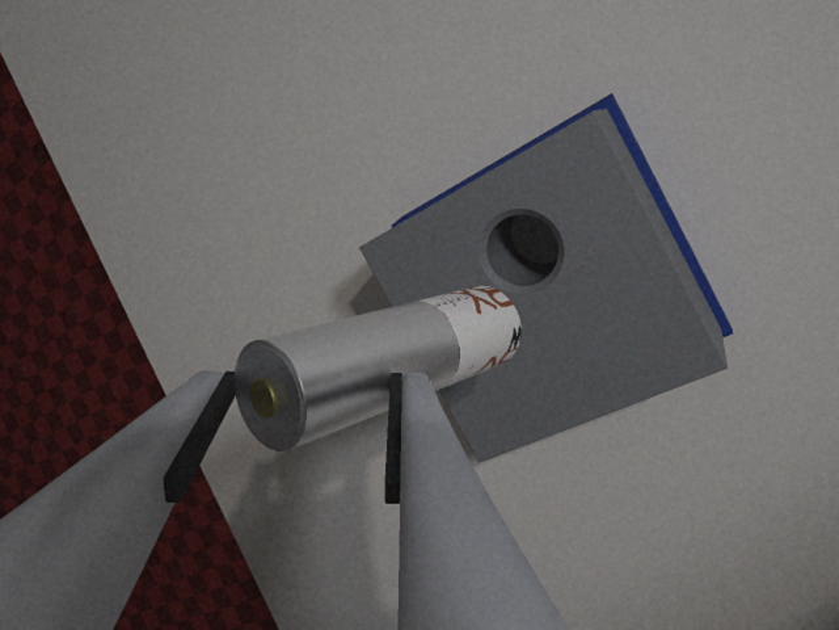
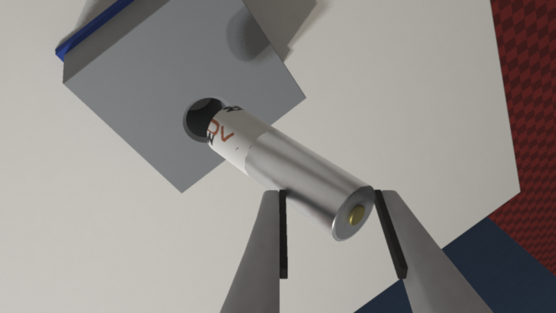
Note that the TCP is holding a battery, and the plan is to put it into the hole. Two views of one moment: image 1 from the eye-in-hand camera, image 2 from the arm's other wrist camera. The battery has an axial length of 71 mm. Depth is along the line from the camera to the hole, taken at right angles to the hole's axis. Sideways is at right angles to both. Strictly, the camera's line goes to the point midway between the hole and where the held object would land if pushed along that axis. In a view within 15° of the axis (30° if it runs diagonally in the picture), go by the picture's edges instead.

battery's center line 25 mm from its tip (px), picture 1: [424, 346]
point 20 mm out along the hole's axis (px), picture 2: [218, 138]
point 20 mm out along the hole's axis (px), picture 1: [505, 266]

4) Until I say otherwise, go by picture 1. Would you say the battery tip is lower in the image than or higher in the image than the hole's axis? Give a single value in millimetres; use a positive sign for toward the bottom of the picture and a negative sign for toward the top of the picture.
+12.4

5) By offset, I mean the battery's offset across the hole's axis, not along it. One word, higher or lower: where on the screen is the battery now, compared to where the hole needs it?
lower

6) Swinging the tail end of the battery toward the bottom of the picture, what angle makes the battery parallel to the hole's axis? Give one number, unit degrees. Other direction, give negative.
+3
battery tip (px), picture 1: [487, 325]
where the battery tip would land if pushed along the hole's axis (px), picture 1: [516, 292]
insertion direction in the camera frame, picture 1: [0.34, -0.27, 0.90]

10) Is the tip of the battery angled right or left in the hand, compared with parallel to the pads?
right

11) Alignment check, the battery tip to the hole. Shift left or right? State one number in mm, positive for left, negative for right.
-0.8
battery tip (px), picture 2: [227, 128]
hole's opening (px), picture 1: [520, 252]
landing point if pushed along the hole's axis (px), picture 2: [207, 96]

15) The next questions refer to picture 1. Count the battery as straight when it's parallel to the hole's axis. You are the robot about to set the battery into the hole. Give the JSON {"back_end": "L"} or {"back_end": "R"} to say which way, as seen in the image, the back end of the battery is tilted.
{"back_end": "L"}
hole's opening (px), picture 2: [208, 119]

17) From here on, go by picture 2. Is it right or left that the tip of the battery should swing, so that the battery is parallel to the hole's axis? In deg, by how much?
18° right

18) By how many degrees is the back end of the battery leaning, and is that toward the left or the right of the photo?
18°, toward the right.

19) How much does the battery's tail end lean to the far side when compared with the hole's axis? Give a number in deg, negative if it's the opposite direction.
+10

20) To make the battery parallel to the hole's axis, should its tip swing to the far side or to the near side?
far side
